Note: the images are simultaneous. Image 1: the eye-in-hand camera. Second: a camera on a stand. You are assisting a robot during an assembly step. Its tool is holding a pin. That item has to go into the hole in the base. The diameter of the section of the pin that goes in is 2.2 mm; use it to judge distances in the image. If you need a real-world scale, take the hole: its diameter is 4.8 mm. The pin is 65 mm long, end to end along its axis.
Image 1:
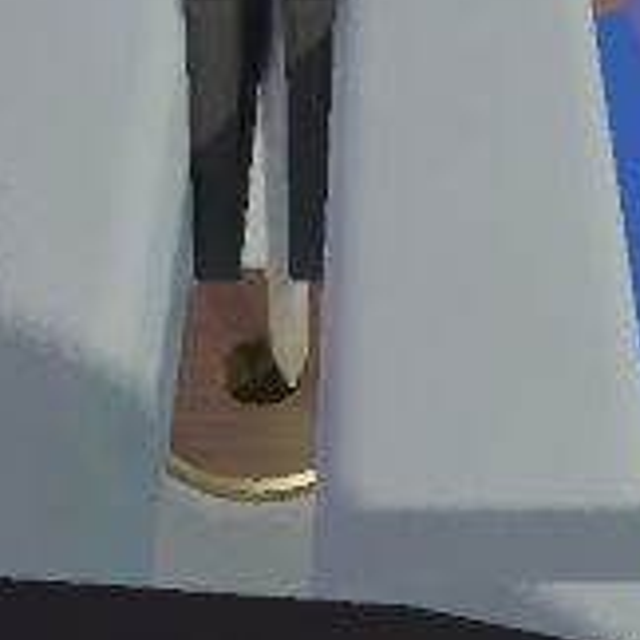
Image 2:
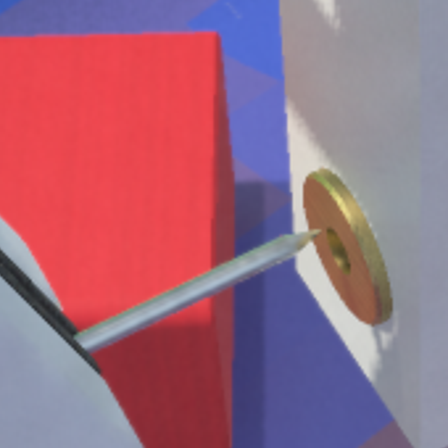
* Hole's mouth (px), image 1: (261, 370)
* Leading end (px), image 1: (291, 385)
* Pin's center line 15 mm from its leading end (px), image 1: (284, 202)
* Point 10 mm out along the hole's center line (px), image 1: (254, 263)
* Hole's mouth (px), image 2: (338, 251)
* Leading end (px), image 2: (320, 230)
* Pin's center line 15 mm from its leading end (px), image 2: (172, 301)
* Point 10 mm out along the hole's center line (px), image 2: (240, 293)
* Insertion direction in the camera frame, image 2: [0.84, -0.37, 0.39]
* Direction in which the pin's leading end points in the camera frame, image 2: [0.85, -0.42, 0.33]
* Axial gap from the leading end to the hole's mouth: 0.9 mm
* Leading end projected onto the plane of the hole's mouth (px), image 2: (329, 226)
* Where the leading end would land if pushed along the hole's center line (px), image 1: (291, 395)
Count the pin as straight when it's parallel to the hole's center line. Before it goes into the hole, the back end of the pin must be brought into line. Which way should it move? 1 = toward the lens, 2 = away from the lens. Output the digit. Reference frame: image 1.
1
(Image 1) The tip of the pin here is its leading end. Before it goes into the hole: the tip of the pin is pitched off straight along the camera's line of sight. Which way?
Toward the lens
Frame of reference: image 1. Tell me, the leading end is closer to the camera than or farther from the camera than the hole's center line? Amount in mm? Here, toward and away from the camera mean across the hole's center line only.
1.8 mm closer
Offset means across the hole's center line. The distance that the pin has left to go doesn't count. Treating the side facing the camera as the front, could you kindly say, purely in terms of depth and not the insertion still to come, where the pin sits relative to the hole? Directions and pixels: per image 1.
In front of it
